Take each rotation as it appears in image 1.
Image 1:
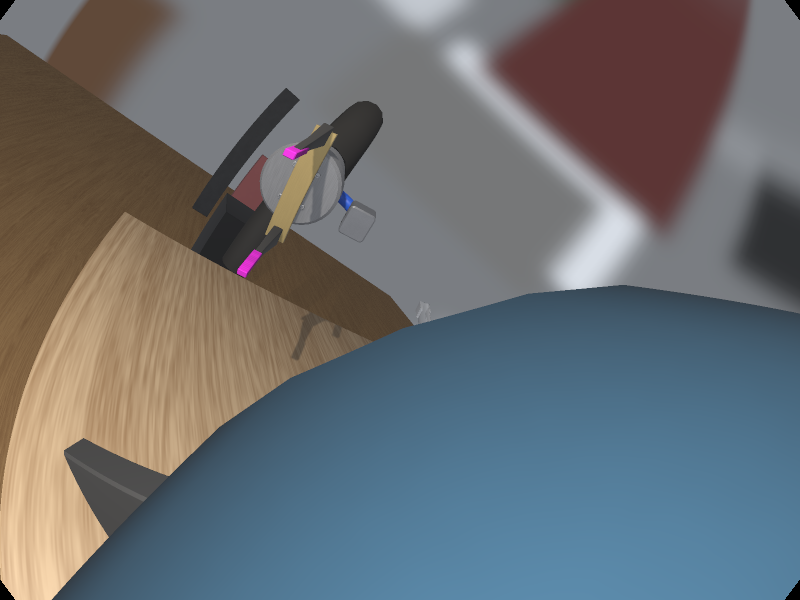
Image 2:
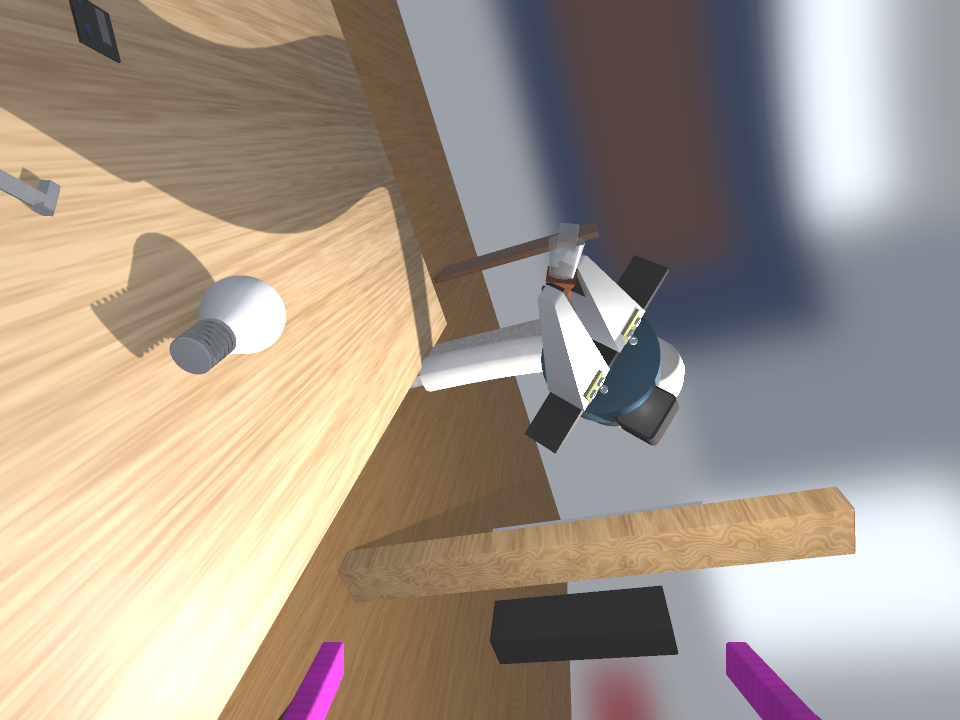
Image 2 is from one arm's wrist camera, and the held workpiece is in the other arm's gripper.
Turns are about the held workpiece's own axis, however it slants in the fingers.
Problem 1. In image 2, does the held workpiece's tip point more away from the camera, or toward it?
Toward

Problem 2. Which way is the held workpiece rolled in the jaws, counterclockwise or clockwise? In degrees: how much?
Clockwise, 23°

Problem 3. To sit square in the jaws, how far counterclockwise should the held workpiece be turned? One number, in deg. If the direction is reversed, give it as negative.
+23
